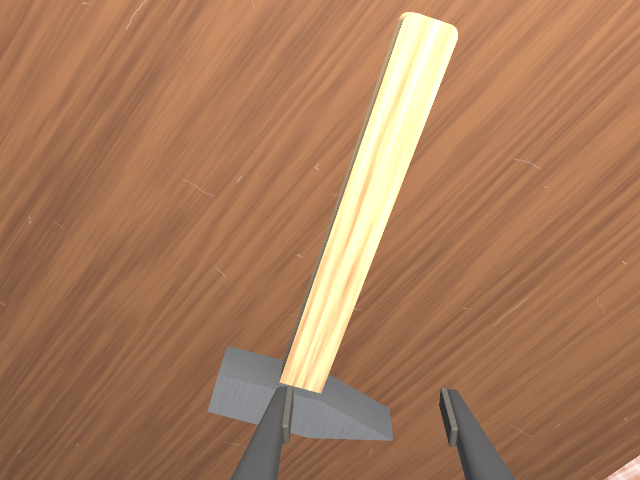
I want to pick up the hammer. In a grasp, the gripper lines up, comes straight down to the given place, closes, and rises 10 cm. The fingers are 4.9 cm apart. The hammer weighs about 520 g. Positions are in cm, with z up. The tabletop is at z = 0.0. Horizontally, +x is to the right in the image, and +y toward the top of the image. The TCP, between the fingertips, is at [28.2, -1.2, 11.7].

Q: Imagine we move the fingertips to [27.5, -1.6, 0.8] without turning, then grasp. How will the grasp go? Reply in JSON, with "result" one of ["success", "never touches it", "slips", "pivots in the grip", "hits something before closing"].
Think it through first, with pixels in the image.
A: Open fingertips: [296, 260] and [389, 261]
Their height above the table: 0.8 cm
Way in: clear.
The fingers overlap it by 1.2 cm from their tips.
Width at the pads: 2.7 cm
Once gripped, the pads press on it about 15° from head-on.
Weight: about 520 g
Center of mass: [295, 379], 7.8 cm horizontally from the middle of where it's gripped
That's more twist than the pads can resist.
Answer: {"result": "pivots in the grip"}
